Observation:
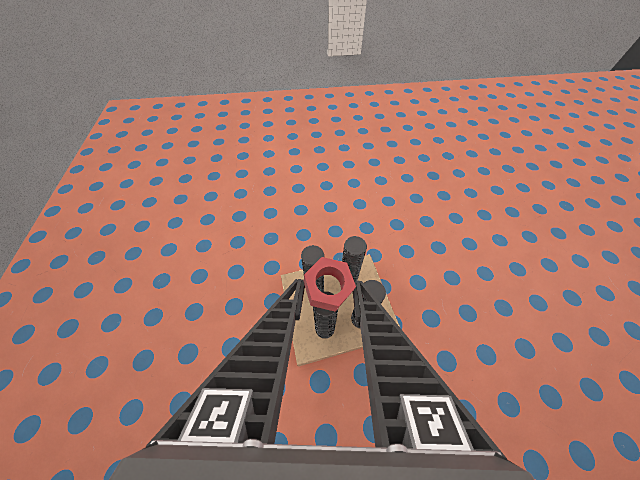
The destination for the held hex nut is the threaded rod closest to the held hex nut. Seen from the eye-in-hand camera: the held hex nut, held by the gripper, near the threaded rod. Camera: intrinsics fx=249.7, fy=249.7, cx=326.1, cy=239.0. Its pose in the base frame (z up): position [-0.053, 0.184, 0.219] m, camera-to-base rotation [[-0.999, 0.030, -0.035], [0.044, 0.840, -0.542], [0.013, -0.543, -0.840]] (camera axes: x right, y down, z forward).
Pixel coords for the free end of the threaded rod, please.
[325, 303]
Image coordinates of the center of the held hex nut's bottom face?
[327, 287]
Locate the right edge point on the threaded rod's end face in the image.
[337, 303]
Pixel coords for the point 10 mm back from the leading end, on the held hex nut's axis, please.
[329, 282]
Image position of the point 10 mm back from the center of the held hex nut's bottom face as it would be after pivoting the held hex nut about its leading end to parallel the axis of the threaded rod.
[327, 281]
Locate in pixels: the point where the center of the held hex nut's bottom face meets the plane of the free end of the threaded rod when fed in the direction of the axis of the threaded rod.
[327, 290]
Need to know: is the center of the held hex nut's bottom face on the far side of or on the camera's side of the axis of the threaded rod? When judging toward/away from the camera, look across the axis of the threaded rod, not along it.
far side
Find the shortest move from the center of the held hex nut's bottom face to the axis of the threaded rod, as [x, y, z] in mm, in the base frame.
[1.3, 8.2, 0.0]
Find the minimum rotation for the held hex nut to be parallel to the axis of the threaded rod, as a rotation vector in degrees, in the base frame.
[5, 5, 0]
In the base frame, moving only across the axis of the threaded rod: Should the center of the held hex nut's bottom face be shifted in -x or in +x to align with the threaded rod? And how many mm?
1 mm +x
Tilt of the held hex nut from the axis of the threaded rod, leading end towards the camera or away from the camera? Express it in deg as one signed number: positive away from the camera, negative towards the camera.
5
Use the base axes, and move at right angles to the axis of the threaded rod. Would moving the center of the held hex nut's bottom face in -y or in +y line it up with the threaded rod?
+y
